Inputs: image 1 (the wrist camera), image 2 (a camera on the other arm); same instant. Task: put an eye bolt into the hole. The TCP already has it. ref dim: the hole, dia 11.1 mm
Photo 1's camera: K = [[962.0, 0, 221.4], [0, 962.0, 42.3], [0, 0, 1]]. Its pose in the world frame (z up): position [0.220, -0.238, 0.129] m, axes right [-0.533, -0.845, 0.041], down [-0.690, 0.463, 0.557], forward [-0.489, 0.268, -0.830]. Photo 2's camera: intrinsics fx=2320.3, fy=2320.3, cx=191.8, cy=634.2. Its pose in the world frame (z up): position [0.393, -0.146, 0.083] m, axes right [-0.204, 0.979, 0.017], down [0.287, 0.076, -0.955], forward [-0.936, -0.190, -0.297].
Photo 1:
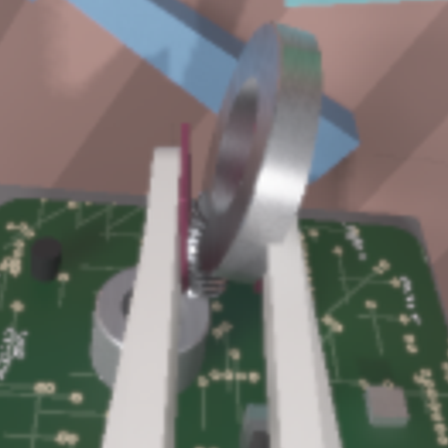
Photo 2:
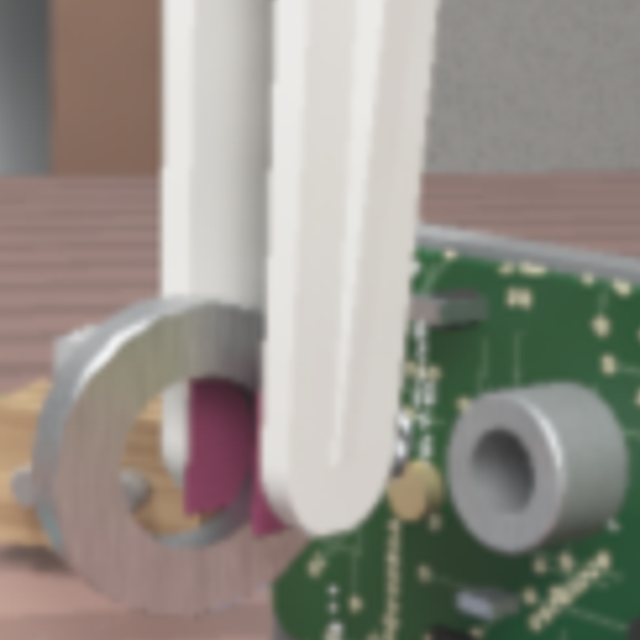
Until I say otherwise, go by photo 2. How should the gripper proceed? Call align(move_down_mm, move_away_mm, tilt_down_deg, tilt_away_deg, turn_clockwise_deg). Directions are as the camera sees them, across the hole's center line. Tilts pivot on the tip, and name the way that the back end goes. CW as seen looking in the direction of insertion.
align(6.3, -3.8, 4, -9, 0)
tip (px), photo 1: [197, 276]
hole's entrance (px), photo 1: [154, 307]
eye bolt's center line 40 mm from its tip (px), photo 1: [285, 81]
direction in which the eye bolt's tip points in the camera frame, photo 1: [-0.31, 0.79, 0.53]
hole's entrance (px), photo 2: [501, 473]
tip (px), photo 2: [390, 439]
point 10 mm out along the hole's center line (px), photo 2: [441, 484]
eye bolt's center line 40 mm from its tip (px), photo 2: [87, 466]
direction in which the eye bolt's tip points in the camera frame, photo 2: [0.89, -0.11, 0.45]
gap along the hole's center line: 13.5 mm
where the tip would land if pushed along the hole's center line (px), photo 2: [472, 426]
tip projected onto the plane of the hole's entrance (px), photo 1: [186, 332]
